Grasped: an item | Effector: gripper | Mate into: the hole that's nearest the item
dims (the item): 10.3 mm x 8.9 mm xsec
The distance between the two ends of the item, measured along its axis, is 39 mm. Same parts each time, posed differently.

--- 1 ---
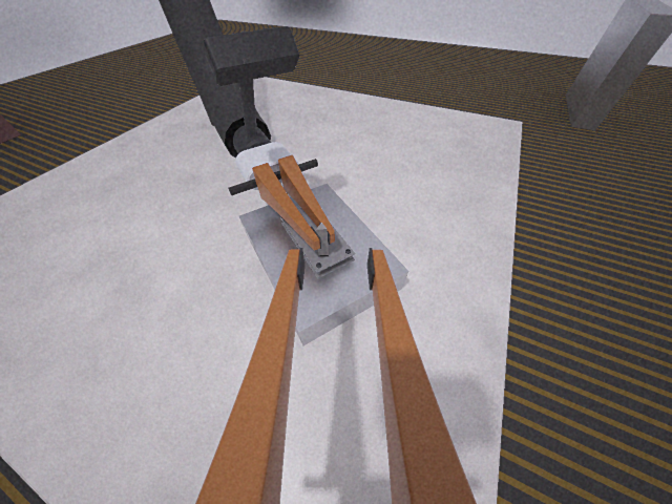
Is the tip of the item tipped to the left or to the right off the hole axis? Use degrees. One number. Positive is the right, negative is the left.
0.0
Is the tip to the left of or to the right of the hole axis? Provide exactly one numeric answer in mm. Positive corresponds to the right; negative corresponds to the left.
0.0
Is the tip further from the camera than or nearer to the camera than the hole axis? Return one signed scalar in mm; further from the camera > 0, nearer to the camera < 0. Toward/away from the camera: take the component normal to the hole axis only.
0.0
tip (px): [323, 252]
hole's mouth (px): [323, 254]
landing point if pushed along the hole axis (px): [323, 254]
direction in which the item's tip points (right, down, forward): [0.01, 0.62, 0.78]
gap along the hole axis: 1.9 mm

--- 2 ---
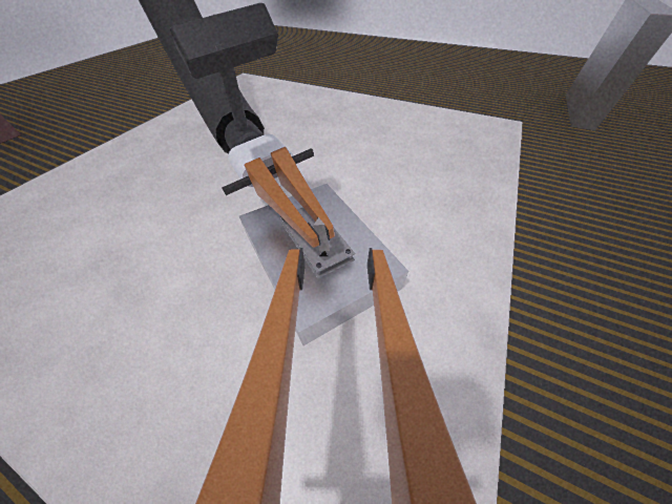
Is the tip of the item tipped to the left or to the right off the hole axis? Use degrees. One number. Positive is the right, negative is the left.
5.0
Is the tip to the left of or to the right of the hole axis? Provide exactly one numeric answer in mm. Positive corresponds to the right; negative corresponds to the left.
1.3
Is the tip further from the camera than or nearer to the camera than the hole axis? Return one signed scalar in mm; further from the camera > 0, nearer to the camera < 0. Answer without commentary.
-5.7
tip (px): [324, 248]
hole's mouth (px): [323, 254]
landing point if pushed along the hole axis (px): [325, 258]
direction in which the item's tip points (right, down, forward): [0.09, 0.58, 0.81]
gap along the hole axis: 15.5 mm

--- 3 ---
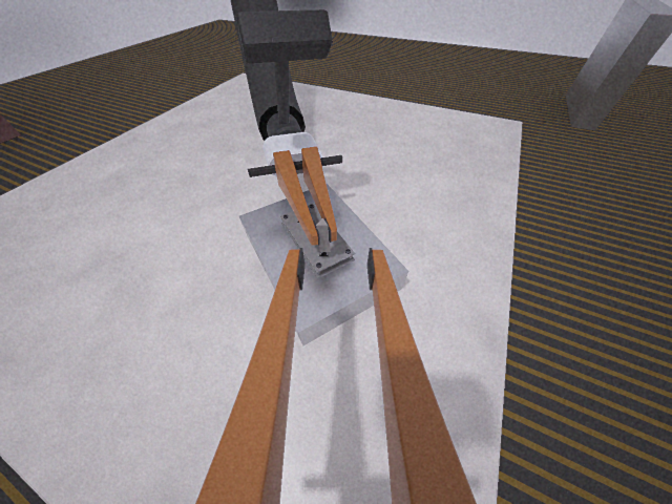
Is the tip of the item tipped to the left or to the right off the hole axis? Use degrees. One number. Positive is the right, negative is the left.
1.9
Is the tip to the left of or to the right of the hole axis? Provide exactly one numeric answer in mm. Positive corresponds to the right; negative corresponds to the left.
2.2
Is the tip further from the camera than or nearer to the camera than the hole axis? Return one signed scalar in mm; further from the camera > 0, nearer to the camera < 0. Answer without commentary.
-5.1
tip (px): [325, 249]
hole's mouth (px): [323, 254]
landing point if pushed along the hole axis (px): [326, 257]
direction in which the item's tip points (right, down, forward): [0.04, 0.61, 0.79]
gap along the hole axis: 13.1 mm

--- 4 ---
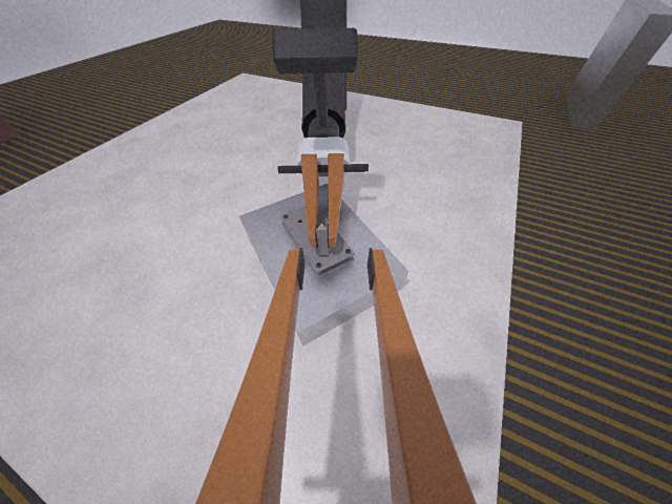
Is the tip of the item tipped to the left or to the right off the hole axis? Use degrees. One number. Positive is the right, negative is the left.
0.0
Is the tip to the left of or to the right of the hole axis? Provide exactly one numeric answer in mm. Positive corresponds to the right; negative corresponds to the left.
-0.1
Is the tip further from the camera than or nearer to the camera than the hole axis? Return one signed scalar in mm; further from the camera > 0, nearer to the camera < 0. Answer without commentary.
0.1
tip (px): [323, 253]
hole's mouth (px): [323, 254]
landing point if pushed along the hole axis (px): [323, 254]
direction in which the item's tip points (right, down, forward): [0.01, 0.62, 0.78]
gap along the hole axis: 0.5 mm

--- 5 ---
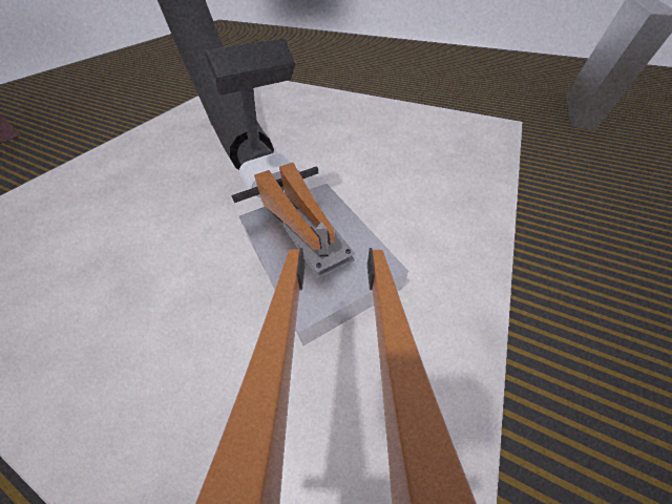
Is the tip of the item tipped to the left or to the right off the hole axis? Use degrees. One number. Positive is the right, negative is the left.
0.2
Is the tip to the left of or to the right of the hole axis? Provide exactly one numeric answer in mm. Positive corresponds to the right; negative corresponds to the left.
0.0
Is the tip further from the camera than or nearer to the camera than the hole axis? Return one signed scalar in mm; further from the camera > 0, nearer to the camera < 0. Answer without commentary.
0.1
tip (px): [323, 252]
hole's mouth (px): [323, 254]
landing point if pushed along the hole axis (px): [323, 254]
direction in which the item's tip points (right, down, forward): [0.01, 0.62, 0.78]
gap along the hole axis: 2.7 mm

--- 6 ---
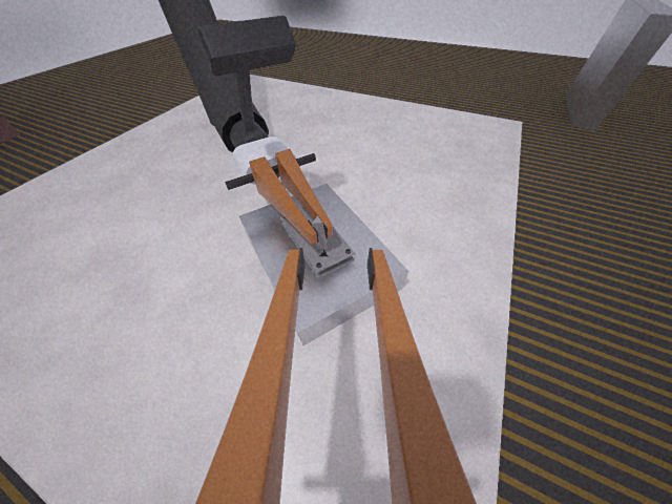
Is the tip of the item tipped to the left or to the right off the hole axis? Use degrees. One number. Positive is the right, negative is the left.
4.3
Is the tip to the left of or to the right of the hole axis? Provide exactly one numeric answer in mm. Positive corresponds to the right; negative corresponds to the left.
-0.5
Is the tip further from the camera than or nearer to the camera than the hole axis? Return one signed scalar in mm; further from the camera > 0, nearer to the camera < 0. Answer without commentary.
3.6
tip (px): [322, 246]
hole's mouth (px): [323, 254]
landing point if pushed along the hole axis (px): [323, 251]
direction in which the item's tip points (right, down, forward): [0.08, 0.59, 0.80]
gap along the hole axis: 7.9 mm

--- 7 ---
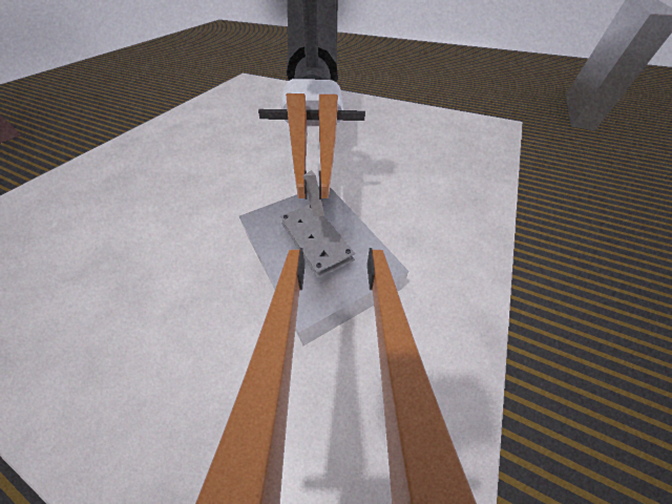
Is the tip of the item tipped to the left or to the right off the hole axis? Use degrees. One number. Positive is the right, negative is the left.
7.3
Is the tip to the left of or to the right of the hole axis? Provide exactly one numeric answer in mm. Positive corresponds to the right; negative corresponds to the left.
-0.8
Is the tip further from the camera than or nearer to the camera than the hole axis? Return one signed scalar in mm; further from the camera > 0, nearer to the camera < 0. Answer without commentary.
1.8
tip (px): [319, 214]
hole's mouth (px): [323, 254]
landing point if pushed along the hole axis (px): [322, 252]
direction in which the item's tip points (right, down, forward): [0.15, 0.73, 0.67]
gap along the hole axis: 55.2 mm

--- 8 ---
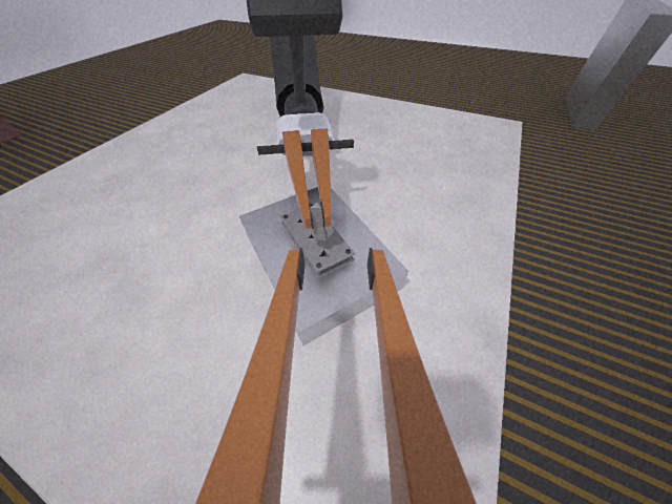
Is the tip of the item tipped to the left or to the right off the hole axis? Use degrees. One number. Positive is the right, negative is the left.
2.5
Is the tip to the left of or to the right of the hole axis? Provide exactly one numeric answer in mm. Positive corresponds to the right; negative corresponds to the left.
-1.6
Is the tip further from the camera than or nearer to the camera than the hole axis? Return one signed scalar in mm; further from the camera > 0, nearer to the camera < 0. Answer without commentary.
2.8
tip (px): [320, 238]
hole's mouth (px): [323, 254]
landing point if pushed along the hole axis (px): [322, 252]
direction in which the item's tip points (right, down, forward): [0.06, 0.69, 0.72]
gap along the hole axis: 22.2 mm
